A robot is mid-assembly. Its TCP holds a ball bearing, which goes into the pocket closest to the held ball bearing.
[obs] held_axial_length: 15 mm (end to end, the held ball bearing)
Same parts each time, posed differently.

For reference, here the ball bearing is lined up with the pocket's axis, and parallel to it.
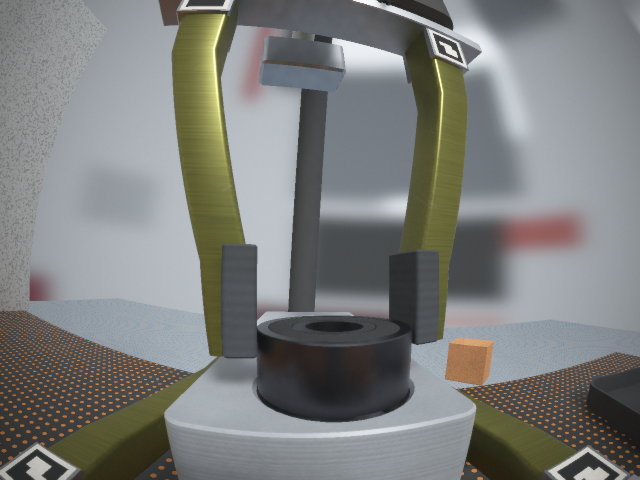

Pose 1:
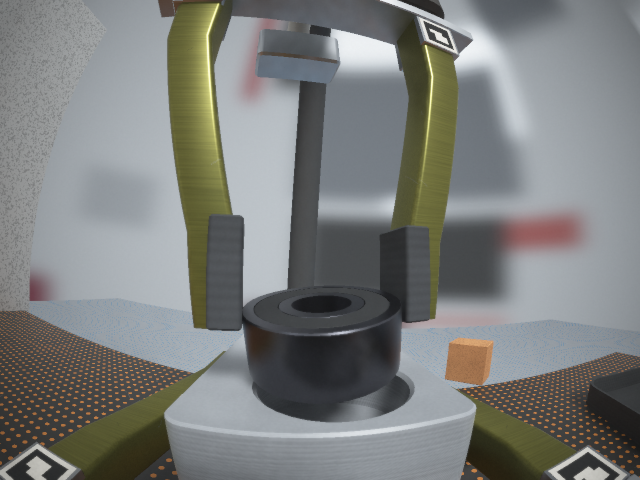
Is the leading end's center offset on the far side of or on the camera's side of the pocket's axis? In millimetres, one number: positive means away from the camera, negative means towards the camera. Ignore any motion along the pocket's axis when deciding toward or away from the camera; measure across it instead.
1
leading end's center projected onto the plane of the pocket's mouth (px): [323, 382]

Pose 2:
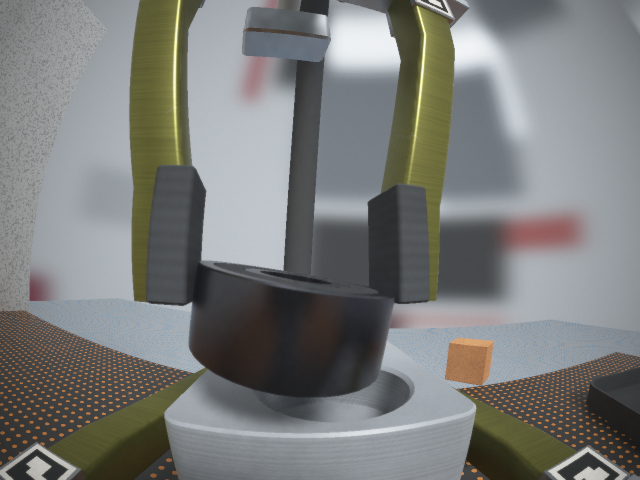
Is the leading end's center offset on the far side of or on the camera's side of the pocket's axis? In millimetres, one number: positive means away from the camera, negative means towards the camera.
-14
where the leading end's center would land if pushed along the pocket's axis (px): [286, 406]
